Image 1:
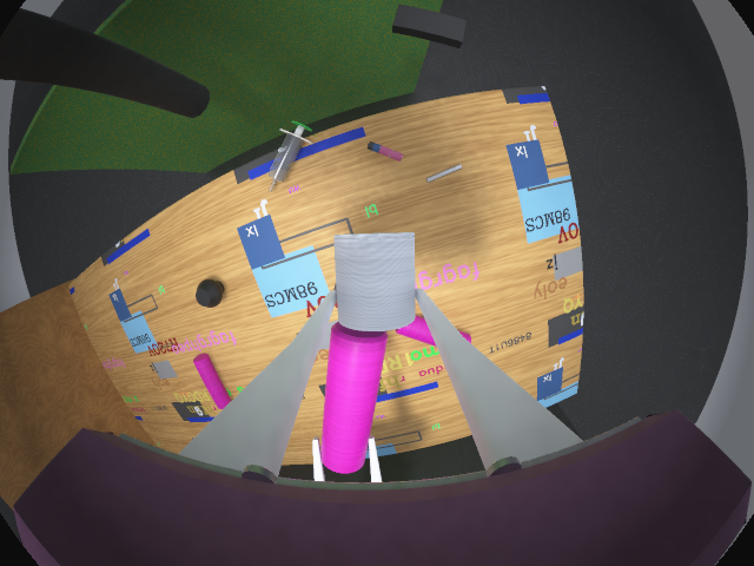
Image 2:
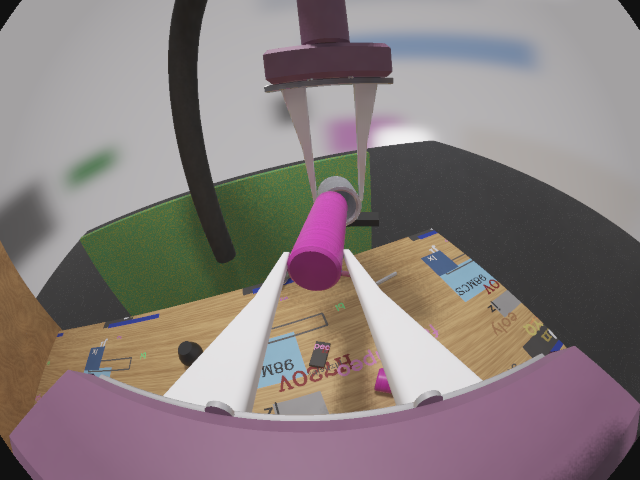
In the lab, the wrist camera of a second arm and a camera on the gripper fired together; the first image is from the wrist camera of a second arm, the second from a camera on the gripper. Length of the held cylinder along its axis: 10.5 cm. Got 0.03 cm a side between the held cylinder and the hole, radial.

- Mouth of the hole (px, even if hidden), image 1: (376, 318)
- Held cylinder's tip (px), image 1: (360, 327)
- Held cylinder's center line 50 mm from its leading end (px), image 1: (350, 401)
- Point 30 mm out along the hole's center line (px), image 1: (378, 365)
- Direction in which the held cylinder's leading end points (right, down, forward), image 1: [0.15, -0.98, -0.16]
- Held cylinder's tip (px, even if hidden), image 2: (330, 206)
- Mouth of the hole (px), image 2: (340, 207)
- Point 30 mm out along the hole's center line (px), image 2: (344, 219)
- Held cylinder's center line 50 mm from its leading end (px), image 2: (324, 229)
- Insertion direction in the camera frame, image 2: [-0.04, -0.44, 0.90]
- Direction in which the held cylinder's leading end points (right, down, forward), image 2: [0.14, -0.45, 0.88]
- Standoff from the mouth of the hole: 4.2 mm
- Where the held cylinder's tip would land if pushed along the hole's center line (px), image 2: (330, 205)
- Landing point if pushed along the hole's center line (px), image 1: (359, 320)
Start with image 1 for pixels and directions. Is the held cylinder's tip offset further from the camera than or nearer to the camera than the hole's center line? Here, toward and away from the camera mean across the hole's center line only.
Nearer
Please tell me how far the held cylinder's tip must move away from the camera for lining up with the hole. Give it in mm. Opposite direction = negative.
+3.1
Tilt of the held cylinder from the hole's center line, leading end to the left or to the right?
Right
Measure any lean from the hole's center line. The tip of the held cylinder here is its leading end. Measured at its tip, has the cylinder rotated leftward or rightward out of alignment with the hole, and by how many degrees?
Rightward, 10°
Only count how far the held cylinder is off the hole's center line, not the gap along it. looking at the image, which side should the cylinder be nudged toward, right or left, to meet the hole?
right
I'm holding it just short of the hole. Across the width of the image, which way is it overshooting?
To the left.
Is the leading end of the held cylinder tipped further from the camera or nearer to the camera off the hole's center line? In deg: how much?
Nearer, 1 deg
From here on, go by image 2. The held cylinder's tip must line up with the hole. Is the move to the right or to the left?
Right
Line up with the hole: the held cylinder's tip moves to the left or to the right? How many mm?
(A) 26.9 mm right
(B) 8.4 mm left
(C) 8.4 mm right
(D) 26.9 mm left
C
